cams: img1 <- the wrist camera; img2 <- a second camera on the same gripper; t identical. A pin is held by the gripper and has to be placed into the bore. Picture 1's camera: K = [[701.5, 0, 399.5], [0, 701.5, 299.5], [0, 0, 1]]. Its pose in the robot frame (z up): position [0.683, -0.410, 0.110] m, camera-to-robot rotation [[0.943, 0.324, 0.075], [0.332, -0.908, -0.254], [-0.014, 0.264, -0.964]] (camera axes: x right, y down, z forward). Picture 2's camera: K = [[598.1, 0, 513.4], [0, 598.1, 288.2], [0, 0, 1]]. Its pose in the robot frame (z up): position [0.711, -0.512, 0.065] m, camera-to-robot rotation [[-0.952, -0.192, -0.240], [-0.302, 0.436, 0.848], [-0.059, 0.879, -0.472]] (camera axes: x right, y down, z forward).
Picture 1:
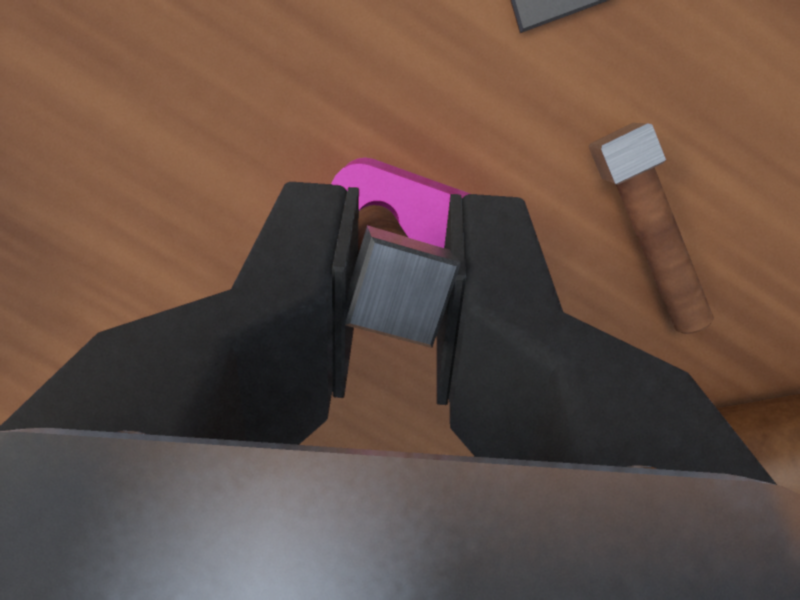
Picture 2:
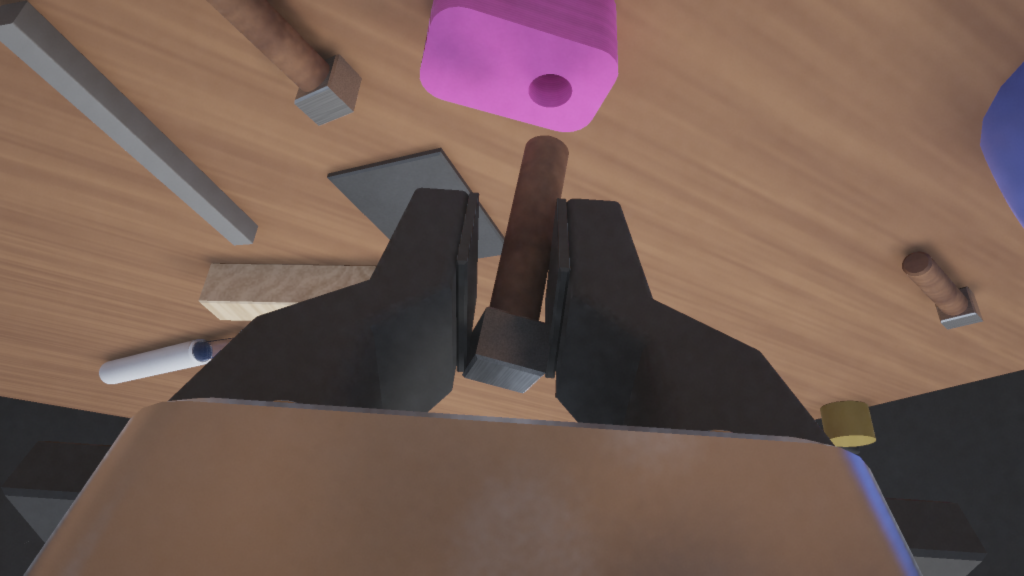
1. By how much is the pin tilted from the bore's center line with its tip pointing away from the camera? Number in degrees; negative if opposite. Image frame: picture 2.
0

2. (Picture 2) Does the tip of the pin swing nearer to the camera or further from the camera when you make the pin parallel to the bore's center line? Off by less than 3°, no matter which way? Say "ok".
ok

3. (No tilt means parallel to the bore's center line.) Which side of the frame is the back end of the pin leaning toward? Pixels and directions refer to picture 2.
Left

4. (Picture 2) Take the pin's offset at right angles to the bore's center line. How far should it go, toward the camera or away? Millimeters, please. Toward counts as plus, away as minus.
+1 mm

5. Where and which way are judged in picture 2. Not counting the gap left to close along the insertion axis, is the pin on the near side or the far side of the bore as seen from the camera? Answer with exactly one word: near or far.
far
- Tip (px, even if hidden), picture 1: (374, 228)
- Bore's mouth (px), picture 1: (377, 222)
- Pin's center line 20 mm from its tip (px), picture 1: (384, 250)
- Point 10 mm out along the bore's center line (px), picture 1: (374, 231)
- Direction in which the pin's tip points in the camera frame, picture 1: [-0.11, -0.26, 0.96]
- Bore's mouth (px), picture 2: (550, 91)
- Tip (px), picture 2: (547, 148)
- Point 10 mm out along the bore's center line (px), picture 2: (548, 130)
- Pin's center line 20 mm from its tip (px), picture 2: (529, 238)
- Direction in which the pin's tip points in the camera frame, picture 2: [0.18, -0.87, 0.46]
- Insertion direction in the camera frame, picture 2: [0.06, -0.88, 0.47]
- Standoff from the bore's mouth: 13 mm
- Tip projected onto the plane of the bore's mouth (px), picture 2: (549, 95)
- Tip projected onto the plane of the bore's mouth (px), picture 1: (377, 216)

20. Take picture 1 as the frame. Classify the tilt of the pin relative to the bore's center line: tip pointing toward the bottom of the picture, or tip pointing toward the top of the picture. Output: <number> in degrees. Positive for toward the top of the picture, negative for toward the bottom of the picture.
0
